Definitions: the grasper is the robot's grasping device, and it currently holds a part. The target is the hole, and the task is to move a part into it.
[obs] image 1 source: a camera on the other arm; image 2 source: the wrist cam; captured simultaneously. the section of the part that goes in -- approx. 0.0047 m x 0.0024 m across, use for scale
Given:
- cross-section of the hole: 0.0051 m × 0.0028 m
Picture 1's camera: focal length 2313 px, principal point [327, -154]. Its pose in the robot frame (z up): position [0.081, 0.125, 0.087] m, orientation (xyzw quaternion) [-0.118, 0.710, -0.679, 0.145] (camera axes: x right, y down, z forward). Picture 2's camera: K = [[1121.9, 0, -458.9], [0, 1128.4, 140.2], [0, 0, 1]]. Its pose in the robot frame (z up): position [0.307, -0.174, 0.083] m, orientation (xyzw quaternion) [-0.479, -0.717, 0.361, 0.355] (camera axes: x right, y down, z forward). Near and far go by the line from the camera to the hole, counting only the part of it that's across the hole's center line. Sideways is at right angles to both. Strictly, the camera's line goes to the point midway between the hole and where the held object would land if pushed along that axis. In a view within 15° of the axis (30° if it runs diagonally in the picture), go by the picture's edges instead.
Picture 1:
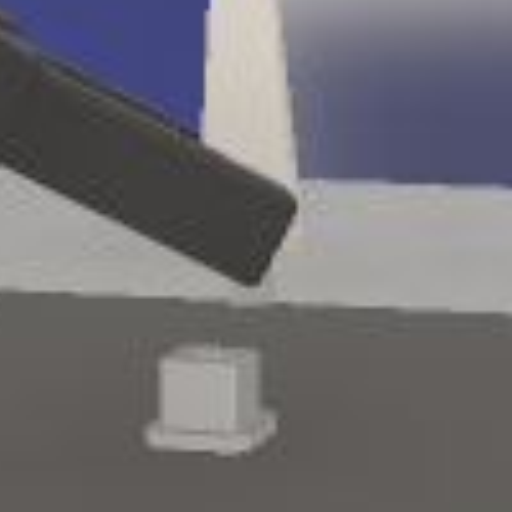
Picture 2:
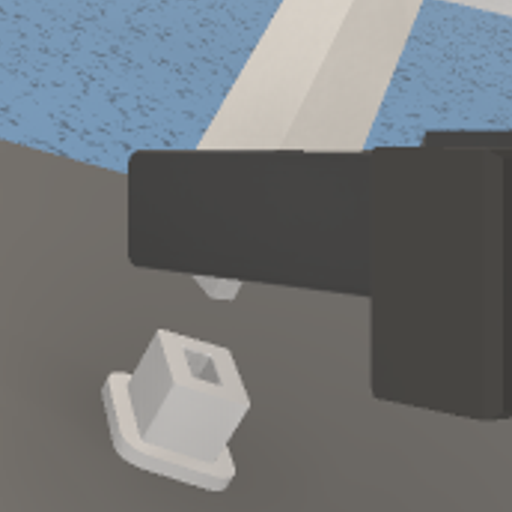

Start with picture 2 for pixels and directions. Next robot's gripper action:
Swing the part's upper end 2° right, pivoting on its lower end. Twist it 16° clockwise, as seen from its upper end. Move the part 3.0 mm right and 4.9 mm closer to the camera. Then slide it straight in.
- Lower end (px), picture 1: [252, 303]
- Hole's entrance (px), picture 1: [208, 354]
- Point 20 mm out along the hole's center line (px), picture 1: [200, 188]
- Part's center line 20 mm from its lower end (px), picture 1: [247, 135]
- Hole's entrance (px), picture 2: [202, 366]
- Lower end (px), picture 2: [210, 286]
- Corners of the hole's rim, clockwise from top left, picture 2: [183, 347], [210, 355], [222, 385], [193, 376]
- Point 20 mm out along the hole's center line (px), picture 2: [296, 206]
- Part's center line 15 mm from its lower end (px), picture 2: [271, 164]
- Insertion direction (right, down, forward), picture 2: [-0.16, 0.86, 0.49]
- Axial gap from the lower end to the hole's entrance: 6.2 mm
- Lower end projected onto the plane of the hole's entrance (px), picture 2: [184, 332]
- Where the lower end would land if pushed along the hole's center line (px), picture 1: [254, 355]
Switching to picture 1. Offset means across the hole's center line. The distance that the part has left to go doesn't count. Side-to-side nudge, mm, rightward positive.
-5.5 mm
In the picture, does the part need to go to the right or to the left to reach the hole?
It needs to go to the left.
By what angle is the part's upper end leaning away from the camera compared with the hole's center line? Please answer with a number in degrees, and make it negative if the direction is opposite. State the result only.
2
